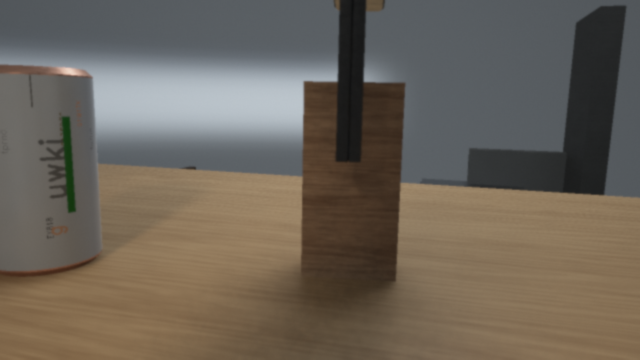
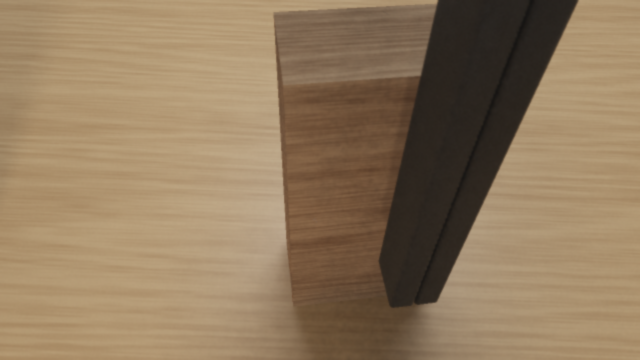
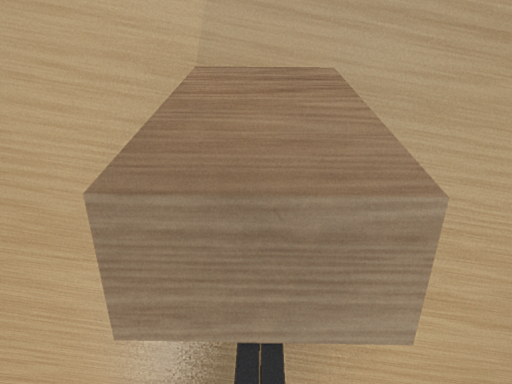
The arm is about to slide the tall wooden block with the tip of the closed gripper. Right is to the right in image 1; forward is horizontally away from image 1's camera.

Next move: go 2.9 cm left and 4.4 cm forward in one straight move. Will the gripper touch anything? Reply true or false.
true
